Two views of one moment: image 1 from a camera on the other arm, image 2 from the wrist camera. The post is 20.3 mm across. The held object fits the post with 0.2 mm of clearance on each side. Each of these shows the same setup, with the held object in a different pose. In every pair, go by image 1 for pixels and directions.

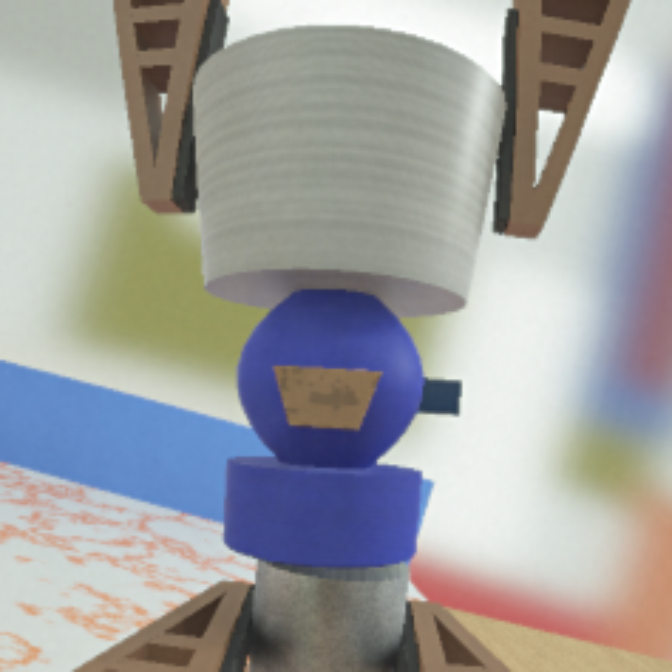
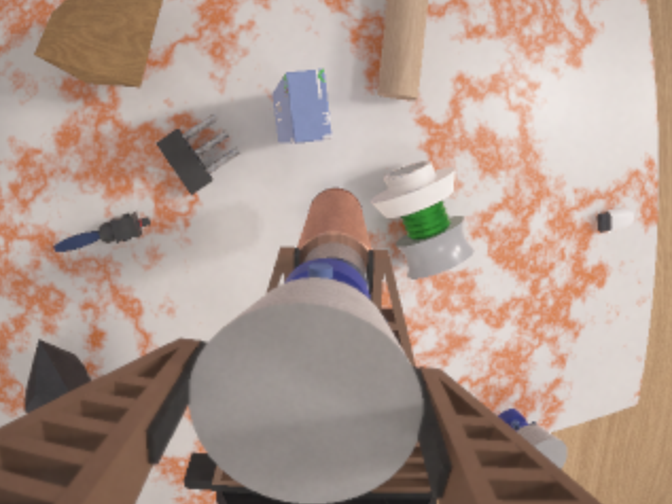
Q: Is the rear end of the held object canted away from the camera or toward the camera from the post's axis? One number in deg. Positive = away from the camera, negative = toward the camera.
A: 0
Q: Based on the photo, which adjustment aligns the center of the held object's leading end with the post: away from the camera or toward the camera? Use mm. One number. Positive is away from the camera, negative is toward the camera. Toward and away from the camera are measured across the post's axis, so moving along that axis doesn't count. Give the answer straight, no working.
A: 1.9
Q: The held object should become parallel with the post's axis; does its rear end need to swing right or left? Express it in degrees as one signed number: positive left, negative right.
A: -2
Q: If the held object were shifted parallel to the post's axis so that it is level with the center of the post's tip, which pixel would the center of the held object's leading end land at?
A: [318, 562]

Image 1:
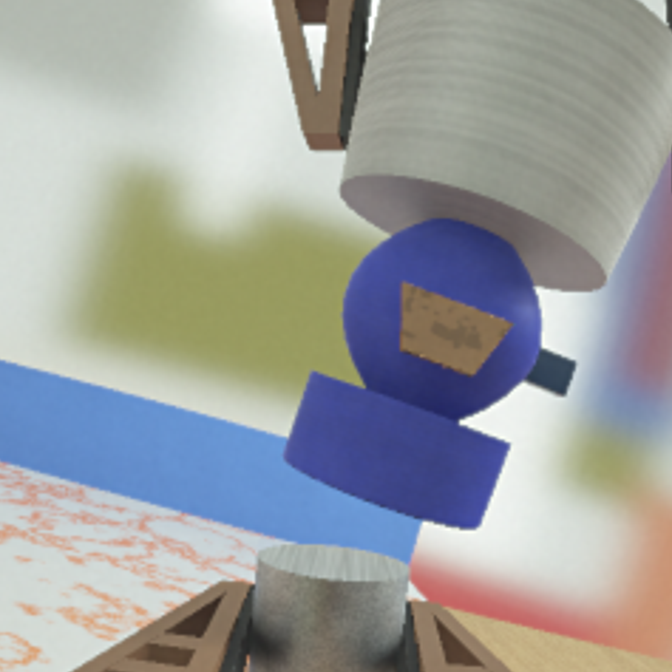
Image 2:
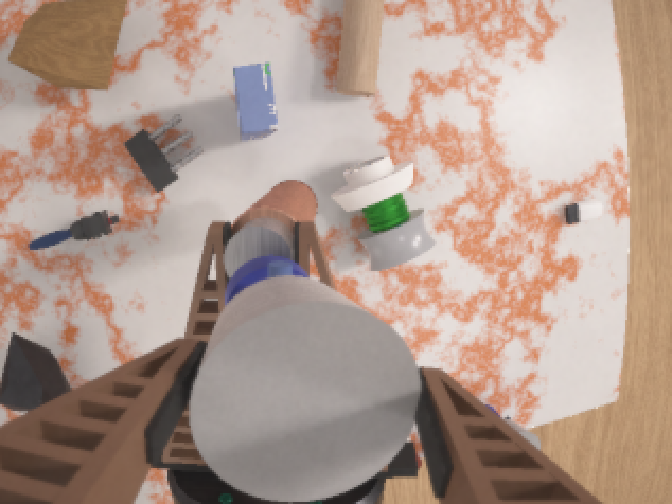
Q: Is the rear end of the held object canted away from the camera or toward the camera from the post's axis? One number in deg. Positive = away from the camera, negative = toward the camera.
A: -2
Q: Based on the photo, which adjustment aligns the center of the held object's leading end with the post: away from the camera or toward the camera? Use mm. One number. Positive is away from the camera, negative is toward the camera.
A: 8.0
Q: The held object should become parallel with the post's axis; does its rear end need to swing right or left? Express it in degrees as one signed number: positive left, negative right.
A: 13
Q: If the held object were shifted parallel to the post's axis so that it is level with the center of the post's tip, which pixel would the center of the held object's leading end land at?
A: [371, 579]
